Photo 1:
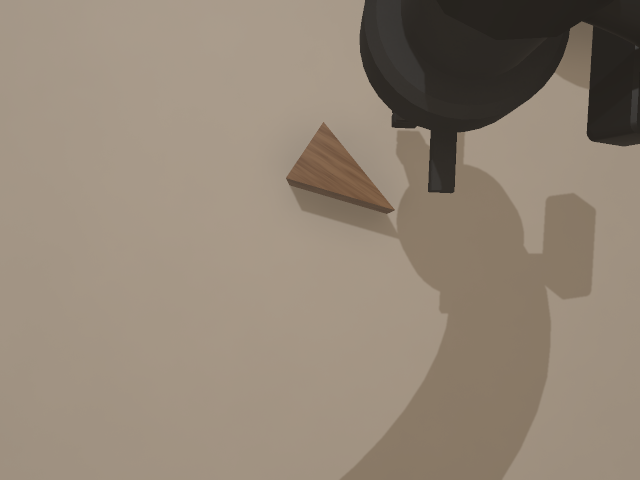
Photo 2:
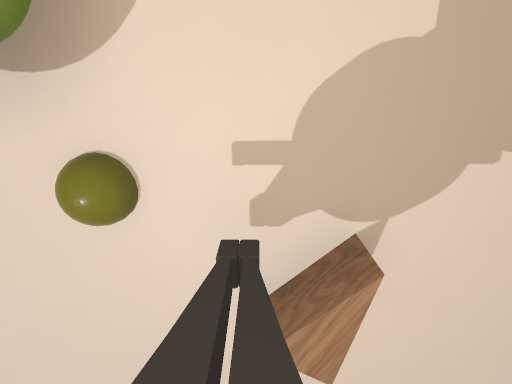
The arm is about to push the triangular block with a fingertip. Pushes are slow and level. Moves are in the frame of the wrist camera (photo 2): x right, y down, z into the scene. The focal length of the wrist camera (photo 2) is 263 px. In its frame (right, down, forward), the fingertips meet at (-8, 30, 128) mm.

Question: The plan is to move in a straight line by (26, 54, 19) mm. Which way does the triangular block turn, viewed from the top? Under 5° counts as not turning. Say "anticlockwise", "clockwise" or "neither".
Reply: anticlockwise

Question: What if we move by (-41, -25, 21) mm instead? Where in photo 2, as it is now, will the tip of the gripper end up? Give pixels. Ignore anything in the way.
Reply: (170, 201)

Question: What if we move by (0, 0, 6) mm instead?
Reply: (241, 251)

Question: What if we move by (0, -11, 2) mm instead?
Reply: (240, 230)
